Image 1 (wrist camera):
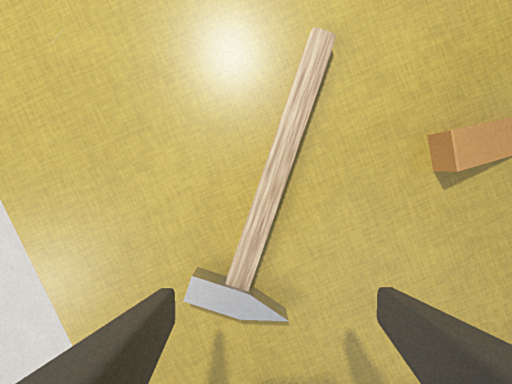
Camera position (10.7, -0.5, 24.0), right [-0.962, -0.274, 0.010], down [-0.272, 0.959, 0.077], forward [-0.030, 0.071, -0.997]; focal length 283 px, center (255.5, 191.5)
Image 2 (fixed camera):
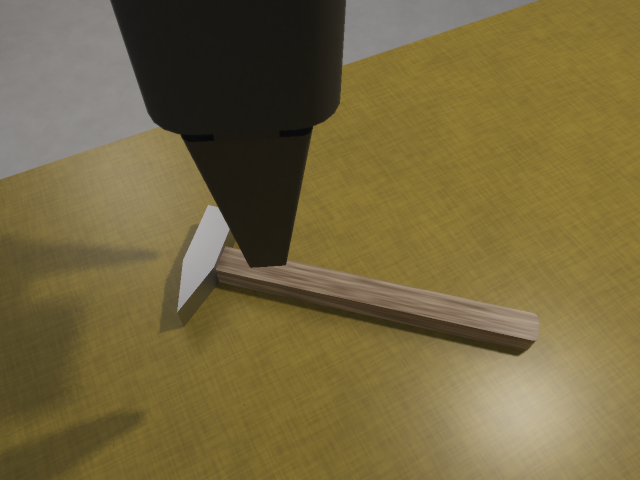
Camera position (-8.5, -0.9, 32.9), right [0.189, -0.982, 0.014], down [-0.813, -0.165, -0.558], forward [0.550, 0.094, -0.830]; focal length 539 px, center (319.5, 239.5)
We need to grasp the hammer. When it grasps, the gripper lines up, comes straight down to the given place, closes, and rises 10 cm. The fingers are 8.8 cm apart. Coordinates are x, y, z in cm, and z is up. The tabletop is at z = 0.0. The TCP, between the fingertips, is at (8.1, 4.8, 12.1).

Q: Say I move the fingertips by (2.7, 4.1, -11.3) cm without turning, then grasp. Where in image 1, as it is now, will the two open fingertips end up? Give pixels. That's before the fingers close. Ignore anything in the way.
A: (168, 278) and (272, 278)

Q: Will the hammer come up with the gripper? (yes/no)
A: yes

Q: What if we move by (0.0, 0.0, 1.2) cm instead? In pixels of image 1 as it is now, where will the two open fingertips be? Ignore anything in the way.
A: (167, 319) and (389, 318)

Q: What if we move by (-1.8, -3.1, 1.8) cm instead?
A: (230, 263) and (469, 262)

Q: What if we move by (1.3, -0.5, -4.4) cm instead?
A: (176, 256) and (325, 255)

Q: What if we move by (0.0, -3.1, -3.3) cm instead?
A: (206, 223) and (367, 222)
